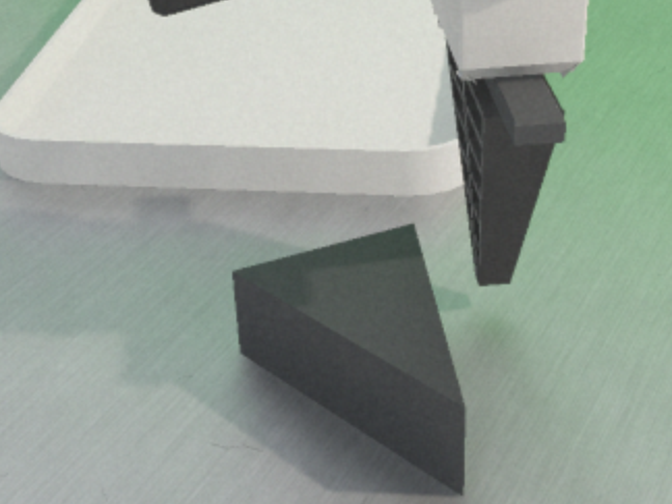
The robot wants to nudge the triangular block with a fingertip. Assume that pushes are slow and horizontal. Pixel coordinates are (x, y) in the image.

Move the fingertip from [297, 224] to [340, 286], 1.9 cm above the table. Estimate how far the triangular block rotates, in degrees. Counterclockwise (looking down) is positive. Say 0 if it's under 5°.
0
